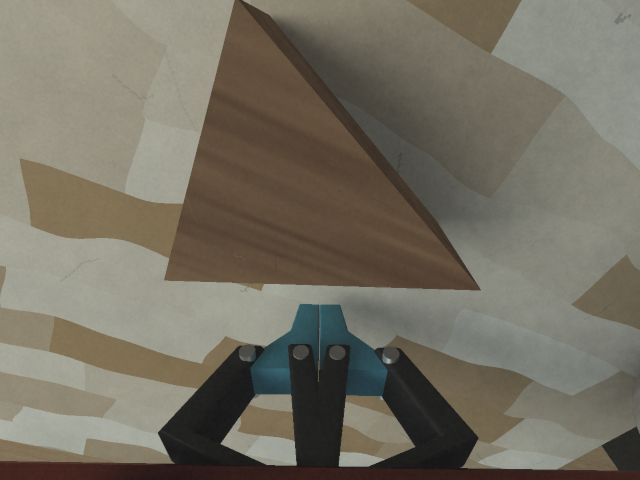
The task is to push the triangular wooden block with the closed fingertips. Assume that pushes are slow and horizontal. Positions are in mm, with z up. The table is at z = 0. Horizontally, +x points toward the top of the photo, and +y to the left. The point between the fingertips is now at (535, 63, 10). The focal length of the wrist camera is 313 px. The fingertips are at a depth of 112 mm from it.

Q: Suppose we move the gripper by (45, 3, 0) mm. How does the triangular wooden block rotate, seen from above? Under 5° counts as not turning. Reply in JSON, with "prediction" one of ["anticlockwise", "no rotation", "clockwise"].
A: {"prediction": "no rotation"}
